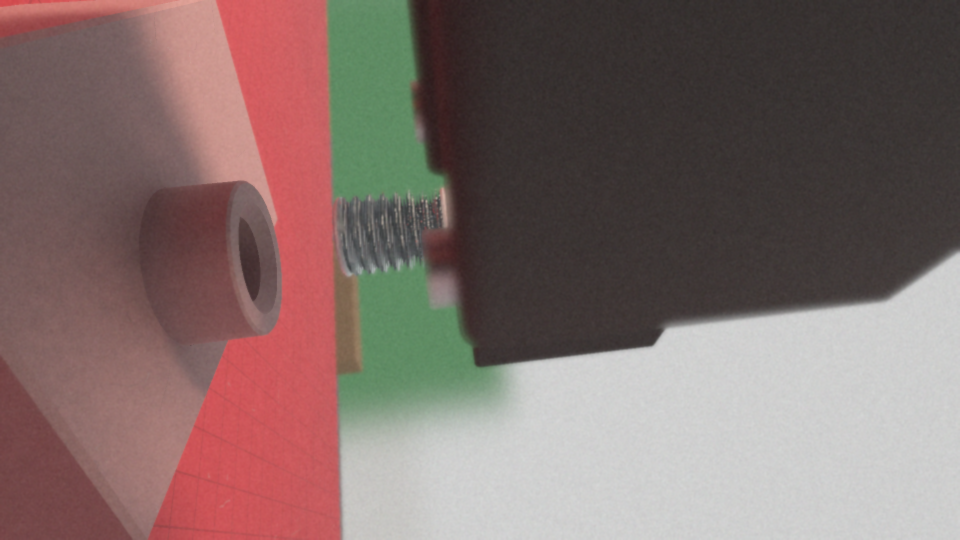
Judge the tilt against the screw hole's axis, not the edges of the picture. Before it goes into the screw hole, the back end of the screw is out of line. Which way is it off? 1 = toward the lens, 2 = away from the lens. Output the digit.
1
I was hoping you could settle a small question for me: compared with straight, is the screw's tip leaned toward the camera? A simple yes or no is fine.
No
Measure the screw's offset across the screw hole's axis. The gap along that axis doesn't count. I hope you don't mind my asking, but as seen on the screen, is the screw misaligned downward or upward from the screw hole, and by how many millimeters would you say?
Upward, 1.7 mm
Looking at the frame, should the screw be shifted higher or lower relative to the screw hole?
Lower
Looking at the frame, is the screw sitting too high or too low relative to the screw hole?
Too high
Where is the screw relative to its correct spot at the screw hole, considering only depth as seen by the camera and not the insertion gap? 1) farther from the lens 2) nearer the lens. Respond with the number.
2
